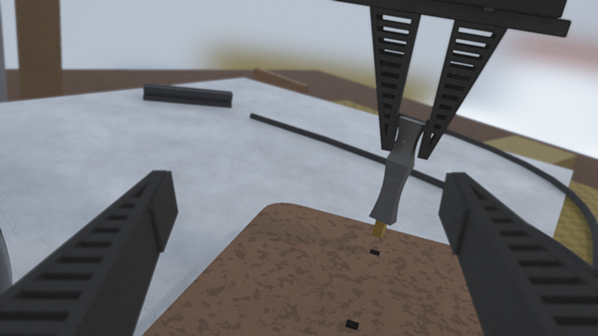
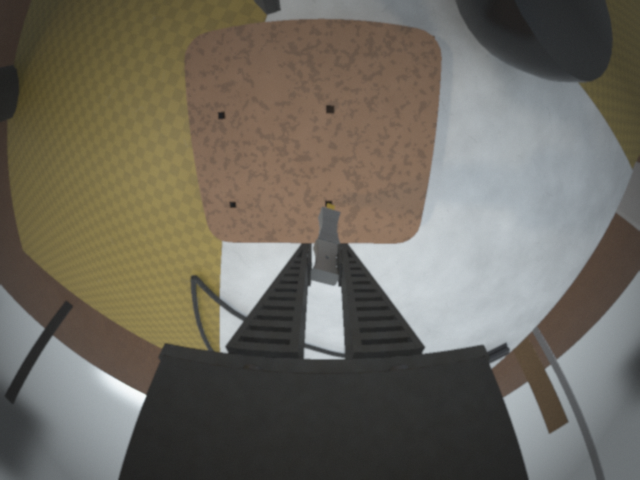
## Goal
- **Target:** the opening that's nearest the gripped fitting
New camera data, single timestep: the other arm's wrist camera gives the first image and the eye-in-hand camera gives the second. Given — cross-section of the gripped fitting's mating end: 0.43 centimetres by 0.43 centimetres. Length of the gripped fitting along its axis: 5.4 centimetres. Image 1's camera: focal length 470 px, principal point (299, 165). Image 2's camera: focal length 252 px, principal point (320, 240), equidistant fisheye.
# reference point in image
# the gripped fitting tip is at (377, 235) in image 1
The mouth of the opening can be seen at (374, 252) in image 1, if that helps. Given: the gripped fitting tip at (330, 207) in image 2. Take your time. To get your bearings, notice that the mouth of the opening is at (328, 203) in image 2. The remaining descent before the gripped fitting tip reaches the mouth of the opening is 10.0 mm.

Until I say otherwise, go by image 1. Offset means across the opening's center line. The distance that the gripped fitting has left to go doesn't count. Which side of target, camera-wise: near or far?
Near.
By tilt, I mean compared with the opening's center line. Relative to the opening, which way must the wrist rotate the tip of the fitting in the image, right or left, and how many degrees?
Right, 4 degrees
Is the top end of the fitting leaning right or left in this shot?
Right.
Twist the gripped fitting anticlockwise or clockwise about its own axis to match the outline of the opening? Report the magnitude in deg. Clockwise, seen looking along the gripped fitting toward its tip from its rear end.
Unclear from this view: somewhere between 8° anticlockwise and 44° anticlockwise. I'd look again from closer, or from another side.
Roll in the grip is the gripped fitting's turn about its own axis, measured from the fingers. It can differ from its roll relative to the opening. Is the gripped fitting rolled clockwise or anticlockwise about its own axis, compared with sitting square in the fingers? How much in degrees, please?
Can't tell exactly from this view: somewhere between 43° clockwise and 7° clockwise. A closer look or another angle would help.
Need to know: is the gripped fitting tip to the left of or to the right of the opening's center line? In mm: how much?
left, 0.5 mm
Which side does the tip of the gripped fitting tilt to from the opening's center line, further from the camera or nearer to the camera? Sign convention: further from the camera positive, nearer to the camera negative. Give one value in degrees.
-5
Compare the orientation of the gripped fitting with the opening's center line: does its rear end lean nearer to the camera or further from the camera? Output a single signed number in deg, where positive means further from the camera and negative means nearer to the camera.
5
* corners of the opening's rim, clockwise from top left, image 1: (370, 248), (380, 251), (378, 256), (369, 253)
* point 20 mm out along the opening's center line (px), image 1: (383, 214)
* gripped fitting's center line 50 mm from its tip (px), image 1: (410, 129)
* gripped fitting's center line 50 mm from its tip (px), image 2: (324, 270)
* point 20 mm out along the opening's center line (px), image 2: (329, 219)
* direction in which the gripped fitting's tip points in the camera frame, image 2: [0.07, -0.61, 0.79]
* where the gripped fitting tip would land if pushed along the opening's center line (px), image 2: (329, 200)
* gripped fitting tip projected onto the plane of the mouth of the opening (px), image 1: (373, 254)
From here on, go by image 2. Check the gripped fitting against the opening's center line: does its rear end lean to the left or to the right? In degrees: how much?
left, 4°
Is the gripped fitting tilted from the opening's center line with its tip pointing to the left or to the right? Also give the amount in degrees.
right, 4°
